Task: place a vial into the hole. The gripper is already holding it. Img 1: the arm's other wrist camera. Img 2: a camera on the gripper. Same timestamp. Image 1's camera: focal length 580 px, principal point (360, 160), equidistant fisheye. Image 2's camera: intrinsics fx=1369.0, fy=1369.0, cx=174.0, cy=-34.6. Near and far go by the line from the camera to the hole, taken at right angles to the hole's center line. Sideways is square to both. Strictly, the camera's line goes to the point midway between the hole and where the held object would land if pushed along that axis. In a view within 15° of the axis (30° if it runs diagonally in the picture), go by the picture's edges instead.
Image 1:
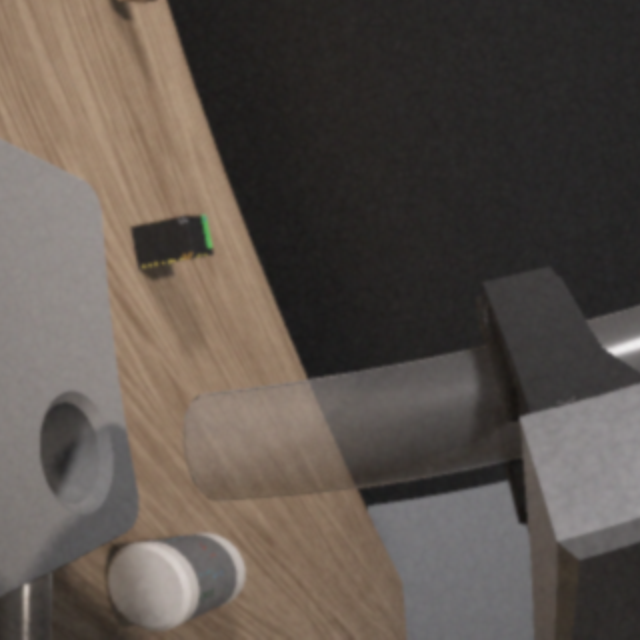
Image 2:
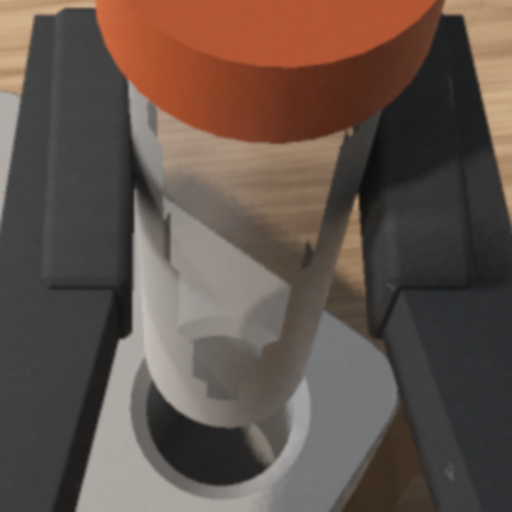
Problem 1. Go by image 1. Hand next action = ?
It's lined up and straight, so slide it straight in.
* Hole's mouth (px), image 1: (79, 452)
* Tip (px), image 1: (205, 447)
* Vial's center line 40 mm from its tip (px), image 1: (448, 413)
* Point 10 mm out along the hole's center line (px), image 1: (124, 452)
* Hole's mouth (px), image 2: (220, 404)
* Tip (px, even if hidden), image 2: (226, 345)
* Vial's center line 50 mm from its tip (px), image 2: (246, 165)
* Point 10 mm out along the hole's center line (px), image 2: (222, 383)
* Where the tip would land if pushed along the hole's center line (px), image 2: (220, 405)
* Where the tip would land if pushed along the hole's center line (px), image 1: (79, 452)
